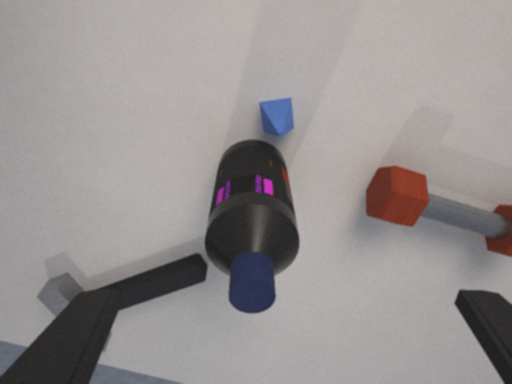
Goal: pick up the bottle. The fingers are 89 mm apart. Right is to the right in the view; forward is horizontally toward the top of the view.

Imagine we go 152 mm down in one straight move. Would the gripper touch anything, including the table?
No.
